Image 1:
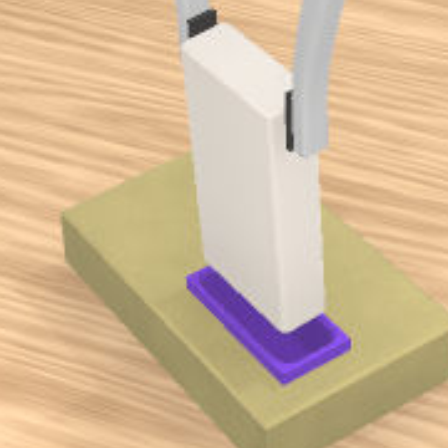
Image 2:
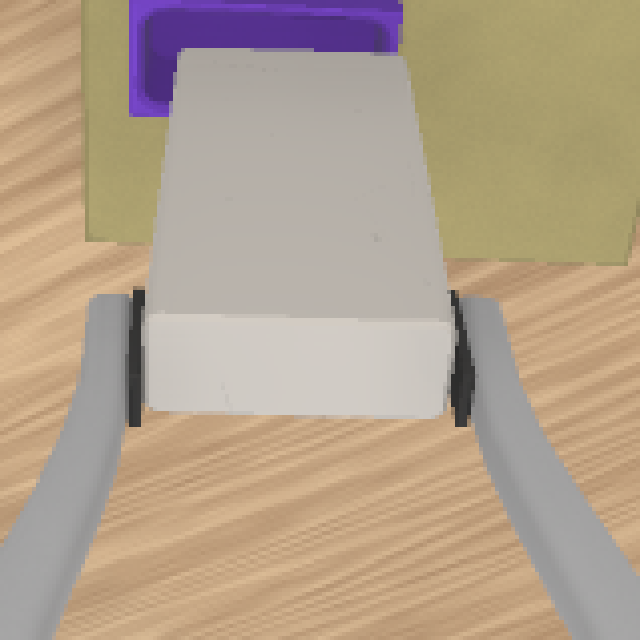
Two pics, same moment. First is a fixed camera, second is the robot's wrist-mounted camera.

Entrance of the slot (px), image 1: (266, 305)
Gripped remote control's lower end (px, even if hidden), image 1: (263, 283)
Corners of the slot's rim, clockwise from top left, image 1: (197, 276), (248, 251), (338, 336), (284, 364)
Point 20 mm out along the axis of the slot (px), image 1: (265, 256)
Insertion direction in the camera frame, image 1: [0.10, 0.77, 0.63]
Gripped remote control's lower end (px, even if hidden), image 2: (291, 89)
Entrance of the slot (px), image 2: (262, 65)
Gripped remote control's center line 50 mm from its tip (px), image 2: (294, 238)
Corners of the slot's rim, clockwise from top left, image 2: (142, 13), (387, 25), (378, 117), (141, 105)
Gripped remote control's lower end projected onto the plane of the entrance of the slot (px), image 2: (290, 81)
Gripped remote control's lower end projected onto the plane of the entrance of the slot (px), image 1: (263, 291)
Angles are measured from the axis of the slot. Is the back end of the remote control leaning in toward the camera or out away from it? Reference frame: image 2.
toward
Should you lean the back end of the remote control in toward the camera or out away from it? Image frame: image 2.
away
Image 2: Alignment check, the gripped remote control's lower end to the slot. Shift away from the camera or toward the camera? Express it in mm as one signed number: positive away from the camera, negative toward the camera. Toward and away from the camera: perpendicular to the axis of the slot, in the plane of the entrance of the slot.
-3.1
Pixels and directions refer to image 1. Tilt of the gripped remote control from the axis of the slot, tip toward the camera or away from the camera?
Away
